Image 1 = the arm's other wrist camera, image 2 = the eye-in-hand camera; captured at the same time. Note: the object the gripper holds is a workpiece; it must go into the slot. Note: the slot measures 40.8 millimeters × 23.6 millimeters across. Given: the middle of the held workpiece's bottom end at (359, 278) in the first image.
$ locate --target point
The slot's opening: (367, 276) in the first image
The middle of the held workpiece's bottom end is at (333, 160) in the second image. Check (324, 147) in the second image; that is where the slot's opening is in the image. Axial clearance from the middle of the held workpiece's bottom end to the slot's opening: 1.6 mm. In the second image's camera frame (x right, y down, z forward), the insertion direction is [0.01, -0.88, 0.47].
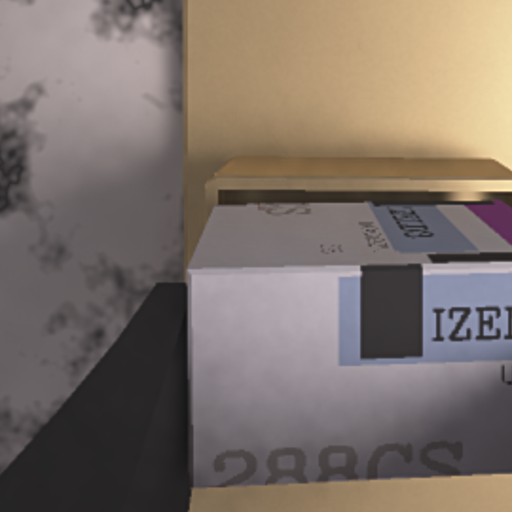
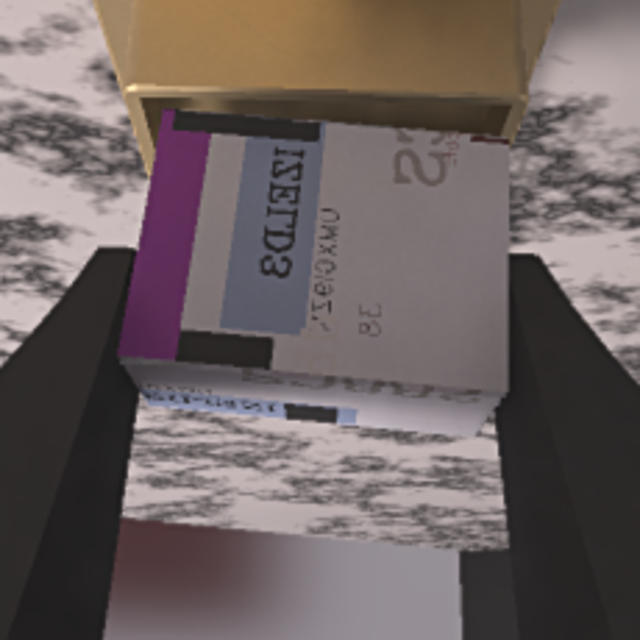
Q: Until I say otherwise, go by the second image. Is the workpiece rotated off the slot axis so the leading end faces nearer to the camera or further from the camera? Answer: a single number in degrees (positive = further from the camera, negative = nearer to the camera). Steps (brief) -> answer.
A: If it were straight, the workpiece would be seen about 65° from end-on
It's seen about 65° from end-on
Its rear end leans 65 - 65 = 0°
So: 0
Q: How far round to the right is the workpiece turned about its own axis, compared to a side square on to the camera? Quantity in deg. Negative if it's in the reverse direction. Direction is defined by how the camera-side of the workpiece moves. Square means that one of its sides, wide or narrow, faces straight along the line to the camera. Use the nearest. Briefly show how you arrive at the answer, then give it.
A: Across its leading end, its midline runs from (178, 147) to (490, 174)
Square to the camera, that would run from (178, 145) to (490, 175)
So it's rolled about 1° to the left
So: -1
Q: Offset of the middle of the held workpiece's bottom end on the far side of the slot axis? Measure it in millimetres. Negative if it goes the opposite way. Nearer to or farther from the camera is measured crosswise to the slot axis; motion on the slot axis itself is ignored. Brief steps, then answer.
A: The second image: leading end at (333, 160), slot at (324, 147)
The first image: leading end at (359, 278), slot at (367, 276)
Let g be the gap along the axis, d the offset away from the second image's camera, and s the offset to the right in the second image
s ≈ 1.2 mm
In the second image it looks 1.6 mm out along the axis: 0.9 g + 0.43 d = 1.6
In the first image it looks 0.2 mm out along the axis: 0.3 g - 0.94 d - 0.12 s = 0.2
Solving: g = 1.7 mm, d = 0.2 mm
So: 0.2
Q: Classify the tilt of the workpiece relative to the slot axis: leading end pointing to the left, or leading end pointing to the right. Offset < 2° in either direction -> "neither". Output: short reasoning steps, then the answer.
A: Leading end at (333, 160)
20 mm back along its center line: (318, 325)
If it were straight, that would be at (332, 326)
The difference has a component of 14.0 px to the left
At about 9.14 px/mm, that's 14.0 / 9.14 = 1.5 mm
Its rear end leans asin(1.5 / 20) = 4° that way, so its leading end points to the right
So: right
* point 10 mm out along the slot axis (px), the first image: (371, 301)
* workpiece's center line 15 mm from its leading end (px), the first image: (373, 321)
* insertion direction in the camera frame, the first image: [0.00, -0.04, 1.00]
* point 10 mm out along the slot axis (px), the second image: (322, 226)
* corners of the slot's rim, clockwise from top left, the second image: (139, 96), (512, 104), (480, 190), (164, 183)
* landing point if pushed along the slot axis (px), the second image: (334, 148)
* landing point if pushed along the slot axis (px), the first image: (358, 275)
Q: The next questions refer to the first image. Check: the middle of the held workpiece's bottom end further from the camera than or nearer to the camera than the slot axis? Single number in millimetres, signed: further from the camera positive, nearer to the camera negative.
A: -0.3
